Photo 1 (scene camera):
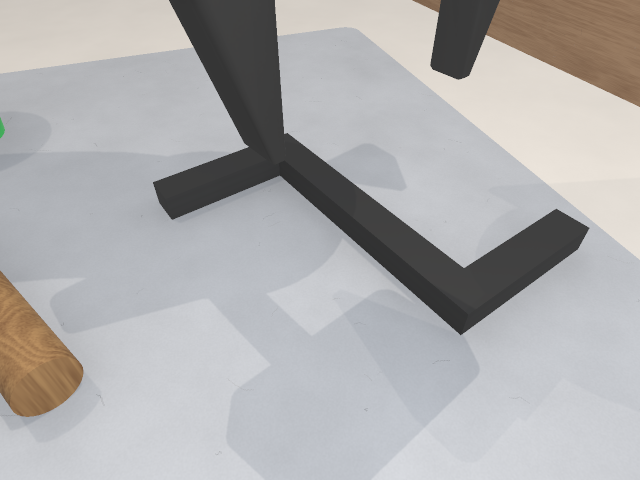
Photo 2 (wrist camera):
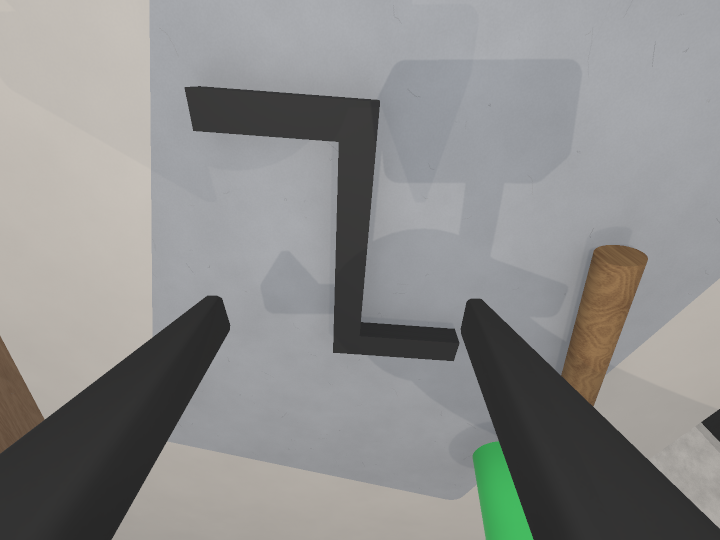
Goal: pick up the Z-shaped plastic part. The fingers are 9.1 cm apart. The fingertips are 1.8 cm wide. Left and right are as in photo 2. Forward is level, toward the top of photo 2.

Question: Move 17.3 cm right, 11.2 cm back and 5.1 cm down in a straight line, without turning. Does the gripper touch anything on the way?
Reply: No
